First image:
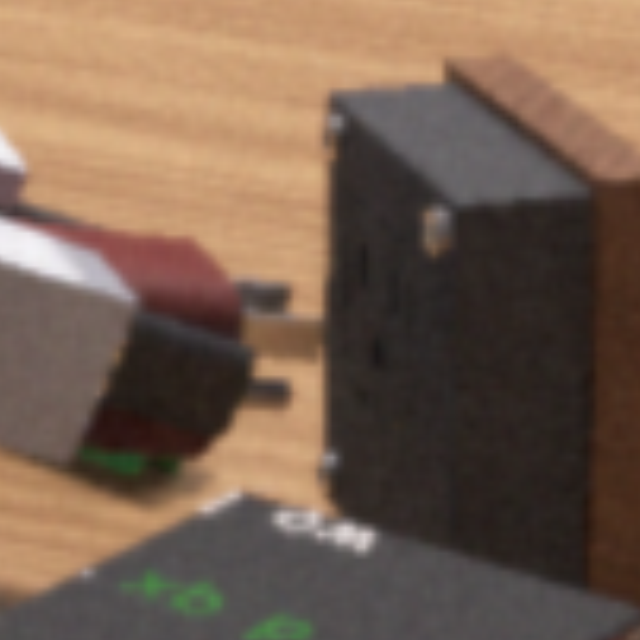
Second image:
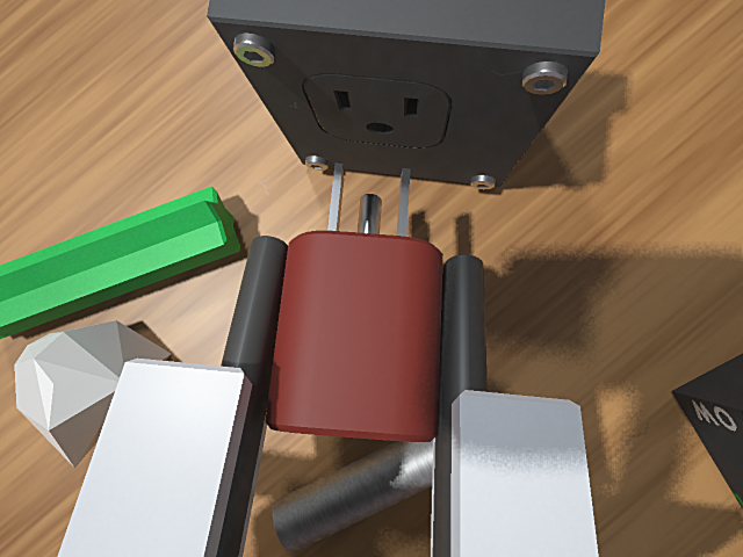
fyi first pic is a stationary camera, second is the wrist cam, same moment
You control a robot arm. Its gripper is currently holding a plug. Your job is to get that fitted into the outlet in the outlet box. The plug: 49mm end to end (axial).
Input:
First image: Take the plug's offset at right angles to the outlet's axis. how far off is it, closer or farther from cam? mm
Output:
farther, 1.9 mm
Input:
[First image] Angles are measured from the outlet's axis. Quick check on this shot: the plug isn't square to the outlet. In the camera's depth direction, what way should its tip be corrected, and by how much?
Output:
Toward the camera, 8.2°
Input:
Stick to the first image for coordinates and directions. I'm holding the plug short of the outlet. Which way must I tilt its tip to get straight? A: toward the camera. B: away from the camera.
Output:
A
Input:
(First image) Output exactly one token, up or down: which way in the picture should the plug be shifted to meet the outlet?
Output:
up
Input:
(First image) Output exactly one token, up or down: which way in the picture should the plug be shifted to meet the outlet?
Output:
up
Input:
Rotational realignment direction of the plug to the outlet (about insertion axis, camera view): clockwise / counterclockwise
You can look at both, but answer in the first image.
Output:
counterclockwise
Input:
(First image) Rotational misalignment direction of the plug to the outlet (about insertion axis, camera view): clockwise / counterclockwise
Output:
clockwise
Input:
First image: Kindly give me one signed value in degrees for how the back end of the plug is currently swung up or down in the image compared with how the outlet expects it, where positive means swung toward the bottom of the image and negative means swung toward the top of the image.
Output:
-9.0°
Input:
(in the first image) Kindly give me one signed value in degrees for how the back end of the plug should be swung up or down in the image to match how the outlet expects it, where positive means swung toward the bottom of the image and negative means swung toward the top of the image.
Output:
+9.0°
